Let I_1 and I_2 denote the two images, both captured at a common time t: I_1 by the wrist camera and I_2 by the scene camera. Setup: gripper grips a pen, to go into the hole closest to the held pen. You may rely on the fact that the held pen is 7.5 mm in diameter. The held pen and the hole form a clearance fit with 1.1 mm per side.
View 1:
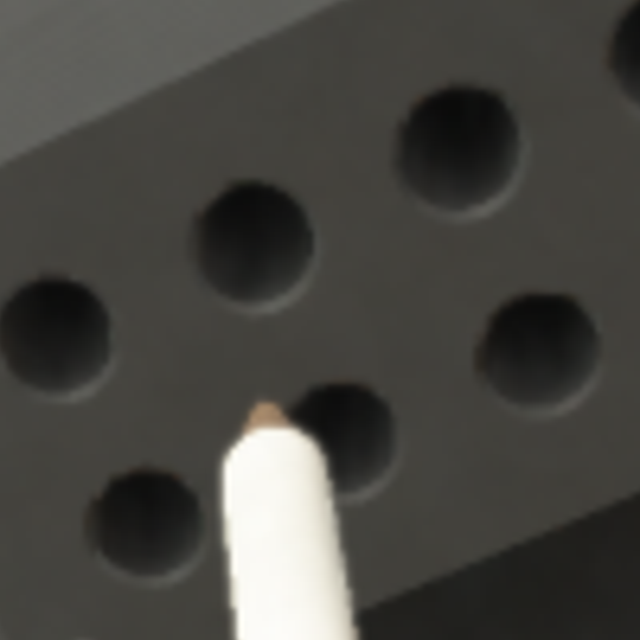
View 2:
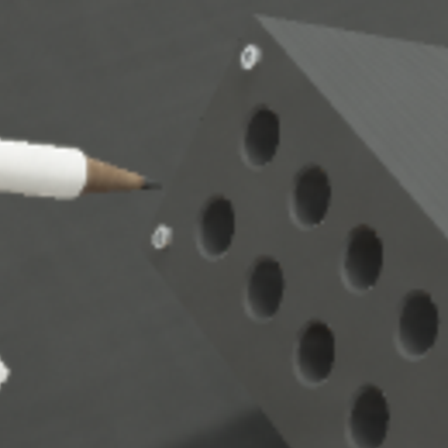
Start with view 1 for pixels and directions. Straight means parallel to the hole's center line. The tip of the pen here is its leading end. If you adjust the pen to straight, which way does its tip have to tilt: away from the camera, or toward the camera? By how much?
Toward the camera, 3 degrees

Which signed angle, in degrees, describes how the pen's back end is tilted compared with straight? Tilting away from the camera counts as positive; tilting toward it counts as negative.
-3°

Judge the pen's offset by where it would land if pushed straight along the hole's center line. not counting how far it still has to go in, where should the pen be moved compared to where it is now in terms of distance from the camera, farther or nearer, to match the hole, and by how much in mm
nearer, 1.2 mm

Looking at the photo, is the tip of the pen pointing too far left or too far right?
It's pointing too far left.

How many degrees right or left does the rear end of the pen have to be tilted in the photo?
2° left.
